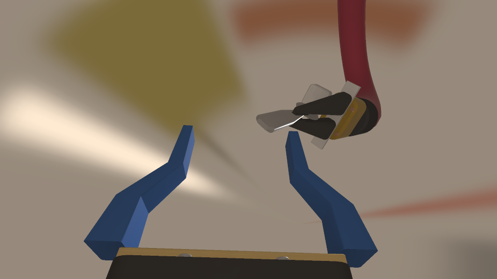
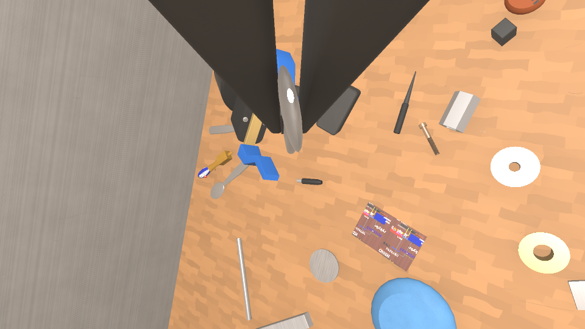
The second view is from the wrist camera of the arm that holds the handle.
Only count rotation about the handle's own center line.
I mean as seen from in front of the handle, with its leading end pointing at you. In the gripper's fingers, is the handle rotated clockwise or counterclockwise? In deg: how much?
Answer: Clockwise, 12 deg

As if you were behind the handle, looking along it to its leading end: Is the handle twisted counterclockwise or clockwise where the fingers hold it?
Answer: Counterclockwise
